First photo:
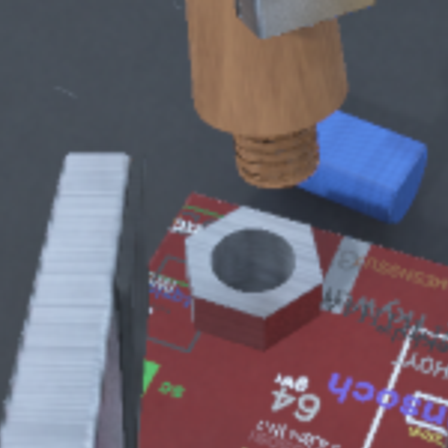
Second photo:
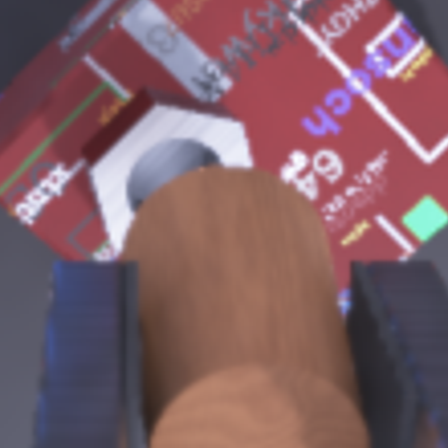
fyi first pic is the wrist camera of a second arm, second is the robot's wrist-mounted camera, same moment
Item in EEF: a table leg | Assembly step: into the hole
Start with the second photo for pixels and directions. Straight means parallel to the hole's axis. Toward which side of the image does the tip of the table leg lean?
Right
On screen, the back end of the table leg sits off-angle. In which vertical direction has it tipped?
Down
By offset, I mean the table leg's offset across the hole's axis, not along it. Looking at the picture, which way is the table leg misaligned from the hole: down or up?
Up
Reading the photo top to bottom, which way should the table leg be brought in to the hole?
Toward the bottom
